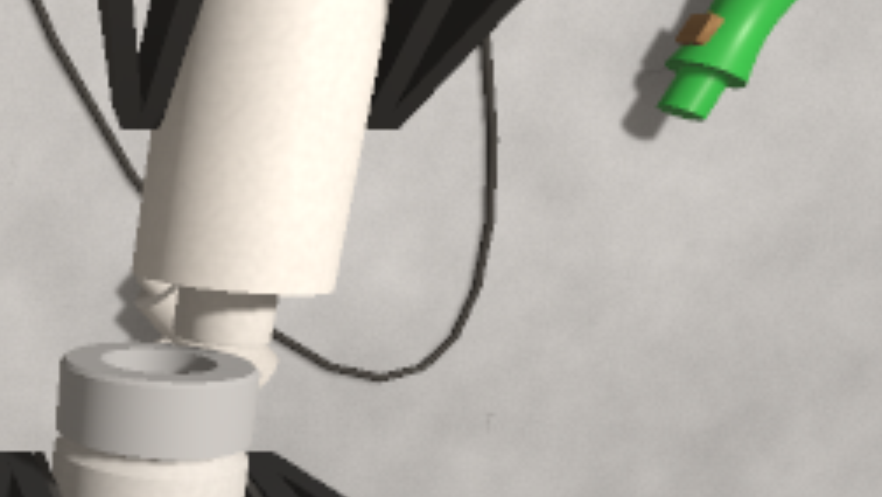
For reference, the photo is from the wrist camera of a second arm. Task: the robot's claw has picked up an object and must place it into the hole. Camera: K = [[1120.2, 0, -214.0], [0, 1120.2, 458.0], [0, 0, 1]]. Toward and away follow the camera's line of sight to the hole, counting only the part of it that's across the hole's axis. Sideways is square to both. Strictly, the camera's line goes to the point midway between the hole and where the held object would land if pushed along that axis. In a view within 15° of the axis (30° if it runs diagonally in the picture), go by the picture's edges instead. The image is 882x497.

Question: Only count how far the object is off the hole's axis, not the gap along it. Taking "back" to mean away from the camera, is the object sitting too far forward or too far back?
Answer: too far back
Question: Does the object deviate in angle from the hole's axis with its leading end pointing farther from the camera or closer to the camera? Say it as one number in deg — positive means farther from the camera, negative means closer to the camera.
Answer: -2
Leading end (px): (220, 338)
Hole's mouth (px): (158, 360)
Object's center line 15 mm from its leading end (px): (247, 170)
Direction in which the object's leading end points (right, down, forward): [-0.05, 0.96, 0.29]
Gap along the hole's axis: 1 mm
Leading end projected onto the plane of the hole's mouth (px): (219, 345)
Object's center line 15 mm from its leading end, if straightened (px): (240, 170)
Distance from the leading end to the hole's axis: 10 mm
